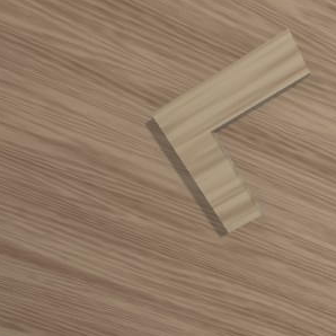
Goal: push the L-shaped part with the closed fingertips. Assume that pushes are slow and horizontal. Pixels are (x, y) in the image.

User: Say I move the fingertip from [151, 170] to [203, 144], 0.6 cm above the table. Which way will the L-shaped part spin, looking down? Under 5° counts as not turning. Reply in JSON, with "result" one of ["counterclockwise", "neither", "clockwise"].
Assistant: {"result": "neither"}
